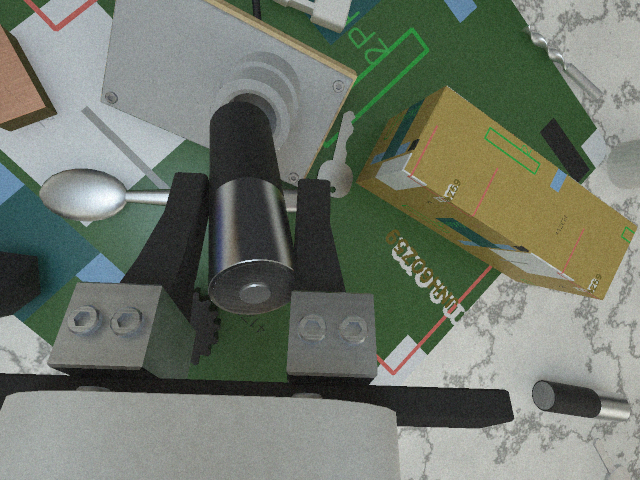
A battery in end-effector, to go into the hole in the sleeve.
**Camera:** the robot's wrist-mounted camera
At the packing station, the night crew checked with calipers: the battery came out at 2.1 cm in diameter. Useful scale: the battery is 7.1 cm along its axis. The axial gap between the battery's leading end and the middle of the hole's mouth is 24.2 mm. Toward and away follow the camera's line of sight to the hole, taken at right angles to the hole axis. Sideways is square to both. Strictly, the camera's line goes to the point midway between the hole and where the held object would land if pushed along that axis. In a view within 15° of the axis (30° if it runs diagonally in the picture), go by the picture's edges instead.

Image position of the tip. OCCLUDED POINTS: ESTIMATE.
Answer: (240, 129)
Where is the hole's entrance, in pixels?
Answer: (249, 121)
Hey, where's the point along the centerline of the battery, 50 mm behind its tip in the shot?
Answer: (249, 229)
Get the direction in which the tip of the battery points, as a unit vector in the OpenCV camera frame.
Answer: [-0.19, -0.72, 0.67]
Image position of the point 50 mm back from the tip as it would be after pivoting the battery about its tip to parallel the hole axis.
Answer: (204, 198)
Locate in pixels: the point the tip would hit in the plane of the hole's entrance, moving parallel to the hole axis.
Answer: (251, 108)
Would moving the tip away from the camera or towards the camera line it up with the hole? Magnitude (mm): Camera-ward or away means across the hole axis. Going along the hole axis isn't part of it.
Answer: Away, 5.1 mm
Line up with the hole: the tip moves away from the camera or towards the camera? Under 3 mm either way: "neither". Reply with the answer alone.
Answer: Away
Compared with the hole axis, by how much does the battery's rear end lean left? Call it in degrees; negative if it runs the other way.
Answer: -16
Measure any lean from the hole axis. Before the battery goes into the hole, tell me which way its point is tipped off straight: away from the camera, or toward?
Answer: Toward
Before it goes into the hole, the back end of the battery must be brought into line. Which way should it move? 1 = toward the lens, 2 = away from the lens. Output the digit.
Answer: 1
